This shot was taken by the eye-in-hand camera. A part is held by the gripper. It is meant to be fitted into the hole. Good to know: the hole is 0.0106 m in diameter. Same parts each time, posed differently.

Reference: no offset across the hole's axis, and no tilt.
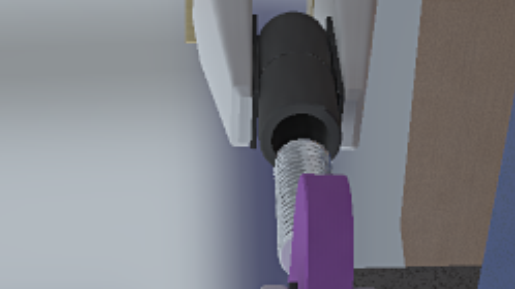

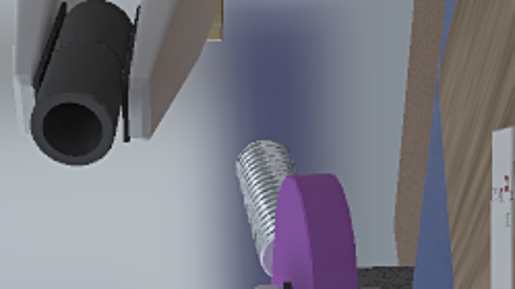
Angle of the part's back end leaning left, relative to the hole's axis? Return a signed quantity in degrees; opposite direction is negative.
-8

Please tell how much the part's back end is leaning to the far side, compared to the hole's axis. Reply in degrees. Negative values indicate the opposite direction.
-1

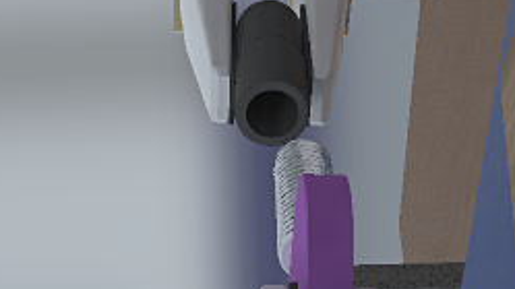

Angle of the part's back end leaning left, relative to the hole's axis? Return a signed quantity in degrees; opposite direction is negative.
0

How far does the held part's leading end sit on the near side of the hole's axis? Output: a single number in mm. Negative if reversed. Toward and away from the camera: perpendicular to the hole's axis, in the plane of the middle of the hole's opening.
5

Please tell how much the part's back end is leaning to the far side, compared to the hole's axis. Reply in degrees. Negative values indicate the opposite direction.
0
